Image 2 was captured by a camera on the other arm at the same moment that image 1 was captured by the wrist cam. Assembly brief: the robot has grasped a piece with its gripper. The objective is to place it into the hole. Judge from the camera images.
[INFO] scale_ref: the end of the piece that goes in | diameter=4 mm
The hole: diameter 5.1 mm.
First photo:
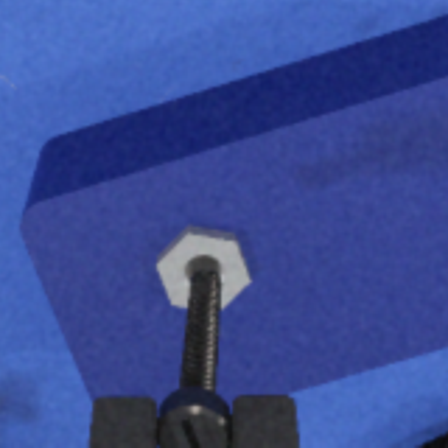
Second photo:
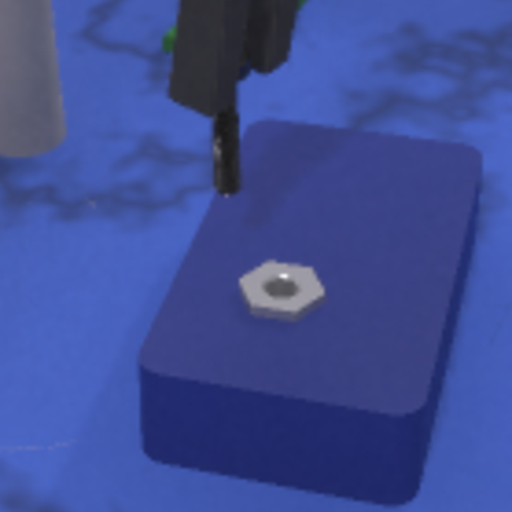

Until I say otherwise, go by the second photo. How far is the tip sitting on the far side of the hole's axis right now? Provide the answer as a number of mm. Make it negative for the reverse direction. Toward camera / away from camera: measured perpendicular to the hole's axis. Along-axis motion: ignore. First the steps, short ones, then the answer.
The second photo: tip at [227, 188], hole at [281, 286]
The first photo: tip at [206, 281], hole at [203, 273]
Let g be the gap along the axis, d the offset away from the second photo's camera, and s the offset to the right in the second photo
s ≈ -8.0 mm
In the second photo it looks 14.0 mm out along the axis: 0.81 g + 0.59 d + 0.01 s = 14.0
In the first photo it looks 0.9 mm out along the axis: 0.61 g - 0.41 d + 0.68 s = 0.9
Solving: g = 13.7 mm, d = 5.0 mm
So: 5.0

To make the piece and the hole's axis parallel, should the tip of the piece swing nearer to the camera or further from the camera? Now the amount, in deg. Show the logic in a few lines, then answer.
If it were straight, the piece would be seen about 57° from end-on
It's seen about 54° from end-on
Its back end leans 57 - 54 = 3° nearer to the camera, so its tip points further from the camera
So: 3 degrees nearer
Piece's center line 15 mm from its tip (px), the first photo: [198, 378]
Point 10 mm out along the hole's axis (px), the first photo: [204, 327]
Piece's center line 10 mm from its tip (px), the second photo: [225, 132]
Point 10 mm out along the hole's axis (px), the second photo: [282, 230]
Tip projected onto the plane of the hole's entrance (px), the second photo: [227, 264]
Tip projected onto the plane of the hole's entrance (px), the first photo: [205, 211]
